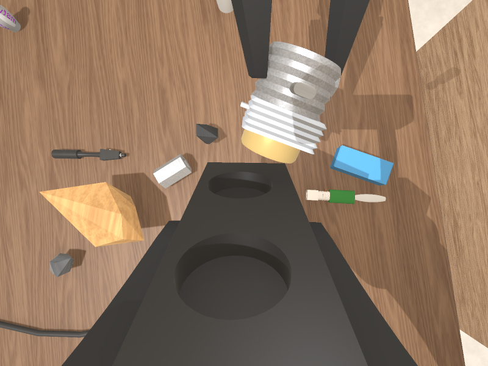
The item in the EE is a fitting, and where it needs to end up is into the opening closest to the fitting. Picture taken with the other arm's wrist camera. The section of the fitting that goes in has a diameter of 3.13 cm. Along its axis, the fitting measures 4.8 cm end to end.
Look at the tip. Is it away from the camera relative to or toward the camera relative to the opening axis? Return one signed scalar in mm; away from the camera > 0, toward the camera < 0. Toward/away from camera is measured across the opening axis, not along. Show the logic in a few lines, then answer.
Tip at (267, 150), opening at (240, 183)
Gap along the axis ≈ 14.2 mm
Pushed straight in, it lands at (266, 175)
Its miss has a component of 8.7 px away from the camera
Scale that way ≈ 0.73 px/mm
Offset = 8.7 / 0.73 = 11.9 mm
=> 11.9
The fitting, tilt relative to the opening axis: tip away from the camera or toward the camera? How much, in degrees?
Toward, 2°
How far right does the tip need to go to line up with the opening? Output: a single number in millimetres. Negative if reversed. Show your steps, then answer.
Tip at (267, 150), opening at (240, 183)
Gap along the axis ≈ 14.2 mm
Pushed straight in, it lands at (266, 175)
Its miss has a component of 26.1 px right
Scale that way ≈ 1.86 px/mm
Offset = 26.1 / 1.86 = 14.0 mm
=> -14.0
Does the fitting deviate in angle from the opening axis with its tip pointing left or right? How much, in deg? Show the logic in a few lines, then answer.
Tip at (267, 150)
30 mm back along its center line: (290, 95)
If it were straight, that would be at (270, 91)
The difference has a component of 20.5 px right
At about 2.05 px/mm, that's 20.5 / 2.05 = 10.0 mm
Its back end leans asin(10.0 / 30) = 19° that way, so its tip points left
=> Left, 19°
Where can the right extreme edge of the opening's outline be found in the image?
(272, 184)
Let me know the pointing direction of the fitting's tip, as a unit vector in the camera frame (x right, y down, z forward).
[-0.35, 0.86, 0.37]
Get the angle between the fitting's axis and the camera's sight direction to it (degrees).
78°
